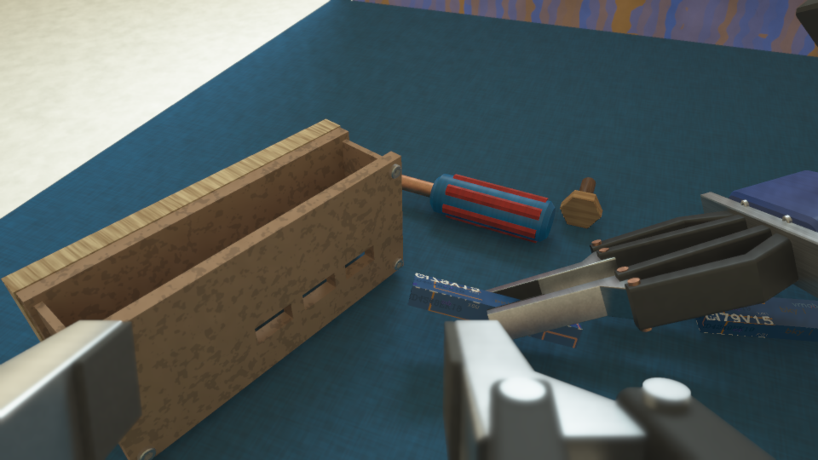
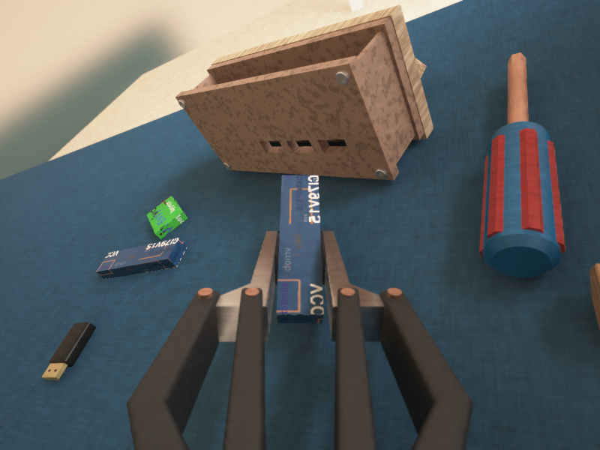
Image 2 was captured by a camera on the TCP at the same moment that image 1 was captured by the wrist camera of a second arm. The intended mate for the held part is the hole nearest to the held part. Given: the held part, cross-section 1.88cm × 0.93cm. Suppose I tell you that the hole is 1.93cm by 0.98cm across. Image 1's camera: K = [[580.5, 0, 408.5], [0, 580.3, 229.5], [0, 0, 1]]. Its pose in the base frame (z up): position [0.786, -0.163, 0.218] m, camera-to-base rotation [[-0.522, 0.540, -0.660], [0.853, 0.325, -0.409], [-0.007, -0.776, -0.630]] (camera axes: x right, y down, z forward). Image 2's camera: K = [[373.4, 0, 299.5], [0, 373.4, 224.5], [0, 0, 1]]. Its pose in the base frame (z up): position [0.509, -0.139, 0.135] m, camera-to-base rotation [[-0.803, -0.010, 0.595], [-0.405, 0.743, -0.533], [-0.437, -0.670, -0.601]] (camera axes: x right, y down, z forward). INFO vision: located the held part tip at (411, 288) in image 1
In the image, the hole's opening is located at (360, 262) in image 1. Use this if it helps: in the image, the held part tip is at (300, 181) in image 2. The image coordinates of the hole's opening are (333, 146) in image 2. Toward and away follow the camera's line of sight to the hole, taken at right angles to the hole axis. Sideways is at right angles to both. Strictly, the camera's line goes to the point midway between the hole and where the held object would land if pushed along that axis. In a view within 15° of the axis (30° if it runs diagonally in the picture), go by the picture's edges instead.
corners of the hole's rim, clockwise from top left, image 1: (344, 265), (373, 245), (374, 260), (346, 280)
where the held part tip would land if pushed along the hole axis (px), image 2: (331, 141)
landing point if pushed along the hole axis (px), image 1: (359, 256)
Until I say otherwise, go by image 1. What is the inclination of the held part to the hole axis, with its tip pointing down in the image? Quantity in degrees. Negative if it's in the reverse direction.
+17.3
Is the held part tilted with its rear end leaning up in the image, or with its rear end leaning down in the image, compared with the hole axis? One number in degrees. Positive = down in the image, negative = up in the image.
-17.3
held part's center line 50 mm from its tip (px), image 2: (300, 263)
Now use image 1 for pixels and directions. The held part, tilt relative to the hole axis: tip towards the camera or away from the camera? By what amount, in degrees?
towards, 28.4°
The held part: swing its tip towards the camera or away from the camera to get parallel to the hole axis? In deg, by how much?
away, 28.4°
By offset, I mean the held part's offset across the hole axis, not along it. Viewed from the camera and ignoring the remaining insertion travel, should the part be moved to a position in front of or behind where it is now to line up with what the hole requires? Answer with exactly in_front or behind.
behind
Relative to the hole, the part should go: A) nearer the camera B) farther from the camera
B
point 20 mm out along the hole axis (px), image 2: (315, 170)
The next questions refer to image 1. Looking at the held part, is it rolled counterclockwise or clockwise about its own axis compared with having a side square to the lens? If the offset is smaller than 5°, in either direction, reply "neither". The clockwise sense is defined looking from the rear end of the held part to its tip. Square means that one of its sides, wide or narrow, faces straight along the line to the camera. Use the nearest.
counterclockwise
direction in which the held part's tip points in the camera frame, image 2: [0.00, -0.81, 0.59]
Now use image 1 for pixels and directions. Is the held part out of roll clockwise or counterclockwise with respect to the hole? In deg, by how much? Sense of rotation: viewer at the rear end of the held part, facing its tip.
clockwise, 29.4°
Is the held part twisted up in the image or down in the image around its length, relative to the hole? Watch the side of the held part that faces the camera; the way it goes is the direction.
up
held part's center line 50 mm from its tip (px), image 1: (519, 316)
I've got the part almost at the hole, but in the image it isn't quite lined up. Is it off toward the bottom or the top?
top
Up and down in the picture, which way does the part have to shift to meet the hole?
Down
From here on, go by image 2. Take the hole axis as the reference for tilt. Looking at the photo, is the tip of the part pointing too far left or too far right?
It's pointing too far left.
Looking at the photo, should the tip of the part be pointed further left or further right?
It should be pointed further right.
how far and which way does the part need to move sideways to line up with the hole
3 mm right
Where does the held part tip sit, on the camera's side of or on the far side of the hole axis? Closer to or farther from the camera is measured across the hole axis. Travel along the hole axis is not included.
camera's side
